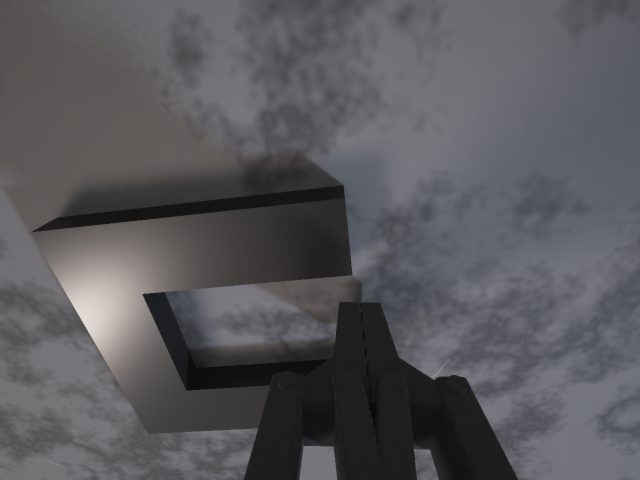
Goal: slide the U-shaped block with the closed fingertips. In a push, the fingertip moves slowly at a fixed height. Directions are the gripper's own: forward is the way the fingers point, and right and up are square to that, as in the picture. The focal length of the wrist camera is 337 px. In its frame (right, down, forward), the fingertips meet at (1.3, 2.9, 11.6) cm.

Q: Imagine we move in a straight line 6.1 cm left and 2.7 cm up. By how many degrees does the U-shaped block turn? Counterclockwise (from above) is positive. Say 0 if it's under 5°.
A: 27

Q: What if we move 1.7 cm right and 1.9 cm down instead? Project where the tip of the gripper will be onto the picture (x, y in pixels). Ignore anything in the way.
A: (402, 363)
